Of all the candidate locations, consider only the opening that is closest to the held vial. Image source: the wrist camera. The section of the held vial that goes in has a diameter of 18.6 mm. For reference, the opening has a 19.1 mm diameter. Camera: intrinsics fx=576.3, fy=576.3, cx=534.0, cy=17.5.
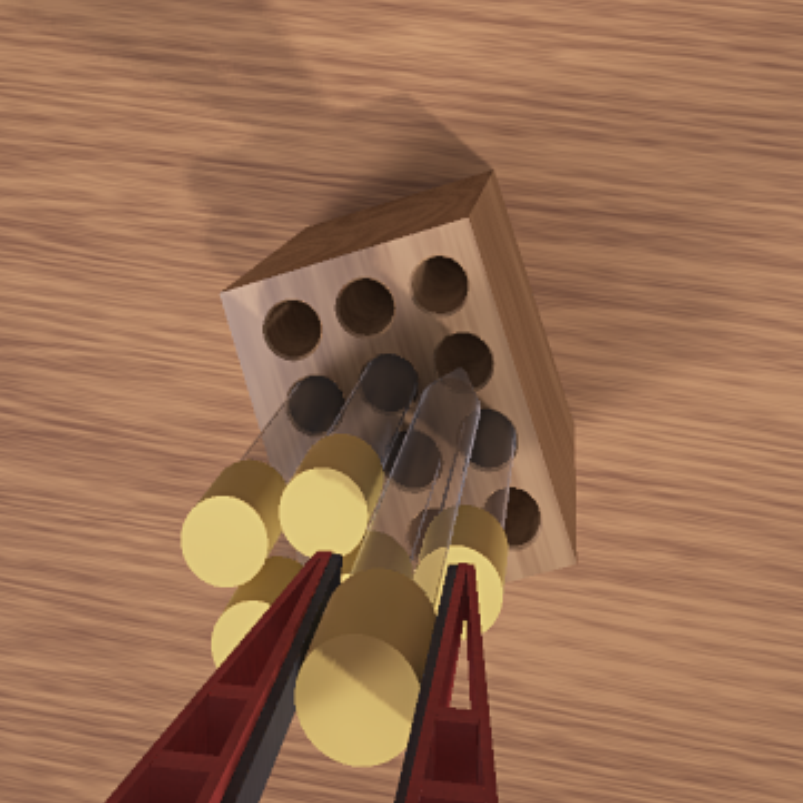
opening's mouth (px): [463, 362]
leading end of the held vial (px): [460, 375]
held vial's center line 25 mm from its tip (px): [443, 427]
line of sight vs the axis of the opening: 31°
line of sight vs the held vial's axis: 32°
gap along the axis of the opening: 0.02 cm
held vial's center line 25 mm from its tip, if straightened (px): [443, 427]
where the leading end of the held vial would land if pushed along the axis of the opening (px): [460, 375]
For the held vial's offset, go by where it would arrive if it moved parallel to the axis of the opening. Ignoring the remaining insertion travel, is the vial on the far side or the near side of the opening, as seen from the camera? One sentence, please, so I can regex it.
It is on the far side.
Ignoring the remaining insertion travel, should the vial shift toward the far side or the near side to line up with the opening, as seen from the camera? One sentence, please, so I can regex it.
It should shift toward the near side.
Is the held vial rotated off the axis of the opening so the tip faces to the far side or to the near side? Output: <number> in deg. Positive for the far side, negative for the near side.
0
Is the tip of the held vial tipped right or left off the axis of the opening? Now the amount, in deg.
0°
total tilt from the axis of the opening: 0°
